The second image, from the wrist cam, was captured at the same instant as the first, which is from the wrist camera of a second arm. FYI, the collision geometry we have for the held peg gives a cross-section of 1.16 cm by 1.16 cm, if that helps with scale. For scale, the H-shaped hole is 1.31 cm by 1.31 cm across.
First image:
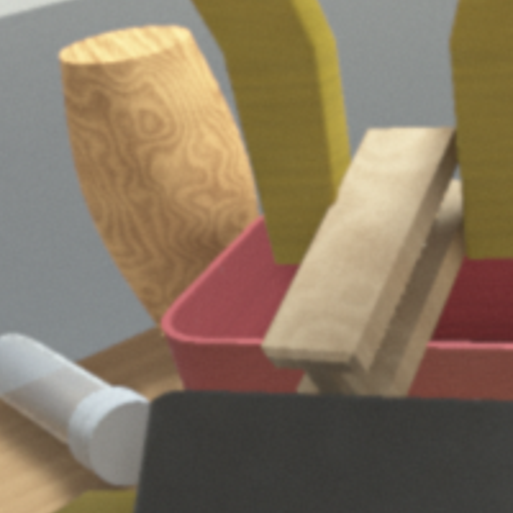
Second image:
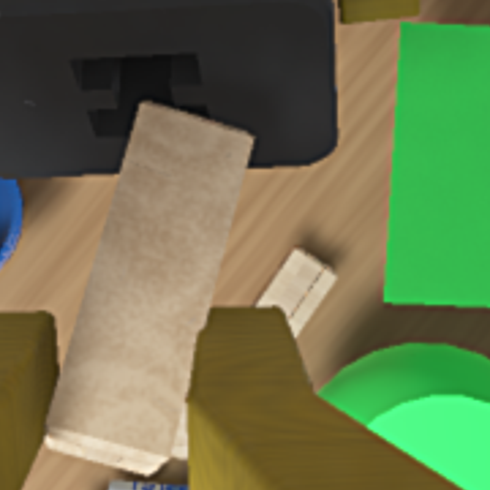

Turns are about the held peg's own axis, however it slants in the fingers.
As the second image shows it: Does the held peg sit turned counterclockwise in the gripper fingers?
no

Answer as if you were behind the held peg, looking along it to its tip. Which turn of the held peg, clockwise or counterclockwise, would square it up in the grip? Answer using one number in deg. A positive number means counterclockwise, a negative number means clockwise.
12
